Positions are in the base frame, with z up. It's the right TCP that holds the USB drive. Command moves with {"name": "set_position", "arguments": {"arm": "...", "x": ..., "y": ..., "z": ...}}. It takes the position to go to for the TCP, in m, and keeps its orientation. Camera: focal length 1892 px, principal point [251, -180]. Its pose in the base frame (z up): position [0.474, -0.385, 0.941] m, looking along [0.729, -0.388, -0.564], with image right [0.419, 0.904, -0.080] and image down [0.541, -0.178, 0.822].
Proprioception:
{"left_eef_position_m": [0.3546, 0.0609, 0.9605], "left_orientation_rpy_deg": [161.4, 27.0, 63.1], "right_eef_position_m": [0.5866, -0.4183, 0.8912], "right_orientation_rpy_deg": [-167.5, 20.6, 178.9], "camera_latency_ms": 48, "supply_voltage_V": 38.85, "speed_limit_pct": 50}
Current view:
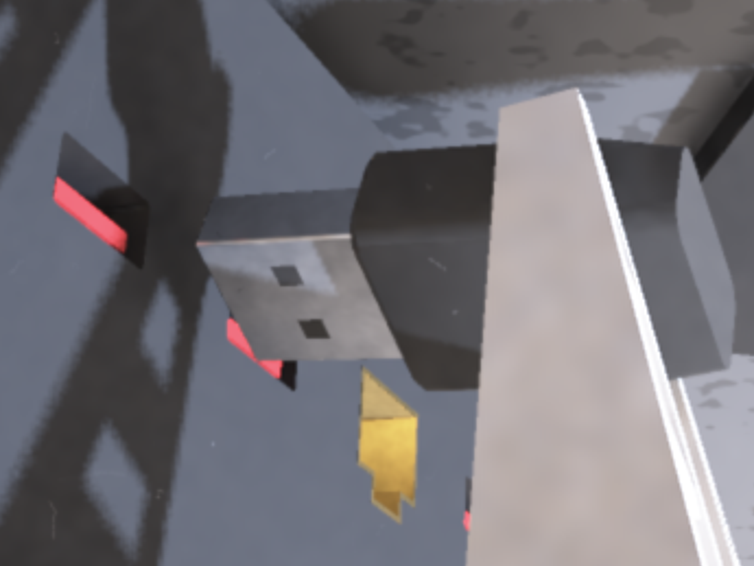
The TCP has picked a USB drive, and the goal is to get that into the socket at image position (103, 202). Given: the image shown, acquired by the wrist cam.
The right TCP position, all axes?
[0.5866, -0.4183, 0.8912]
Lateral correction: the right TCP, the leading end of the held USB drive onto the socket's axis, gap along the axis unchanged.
{"name": "set_position", "arguments": {"arm": "right", "x": 0.5761, "y": -0.4183, "z": 0.8894}}
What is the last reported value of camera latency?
48 ms
